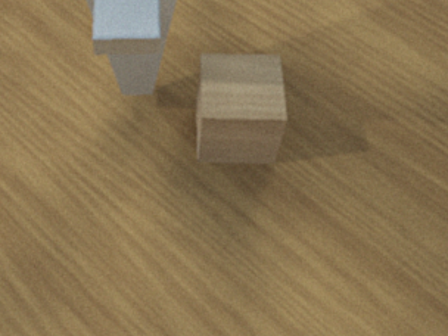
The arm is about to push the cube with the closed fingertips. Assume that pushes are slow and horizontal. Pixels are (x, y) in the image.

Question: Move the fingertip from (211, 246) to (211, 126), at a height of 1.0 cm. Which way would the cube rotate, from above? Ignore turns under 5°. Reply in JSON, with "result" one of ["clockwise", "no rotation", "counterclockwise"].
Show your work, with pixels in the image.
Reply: In the image, it goes mostly up.
The center of mass is at (238, 109). Projected to the push's height, it's at (237, 115).
The push's line passes left of the center of mass.
Pushing up, left of the center of mass, turns it clockwise.
Answer: {"result": "clockwise"}
